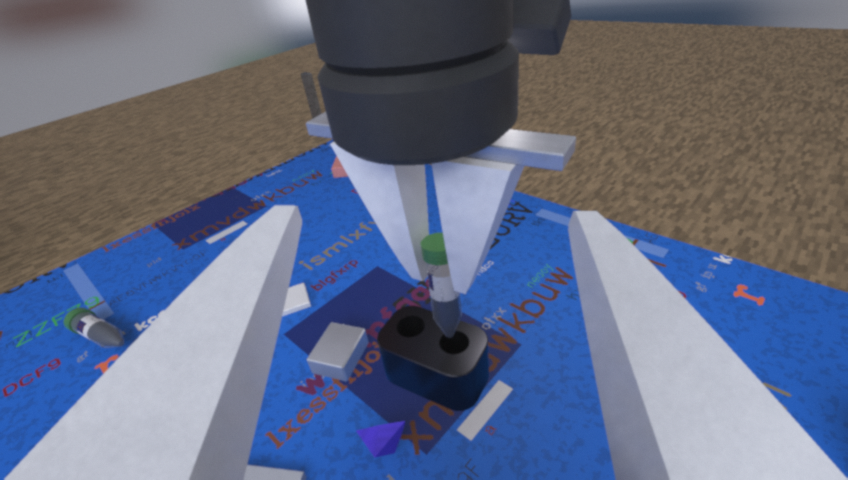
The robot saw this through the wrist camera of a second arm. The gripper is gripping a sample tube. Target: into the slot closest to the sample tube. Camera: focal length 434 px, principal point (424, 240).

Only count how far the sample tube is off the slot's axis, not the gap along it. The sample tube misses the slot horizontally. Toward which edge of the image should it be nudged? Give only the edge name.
right
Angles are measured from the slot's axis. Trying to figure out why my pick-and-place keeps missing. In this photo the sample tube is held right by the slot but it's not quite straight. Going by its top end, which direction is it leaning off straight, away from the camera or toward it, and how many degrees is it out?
Away from the camera, 6°
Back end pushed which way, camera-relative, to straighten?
Toward the camera.
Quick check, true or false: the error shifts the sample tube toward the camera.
True
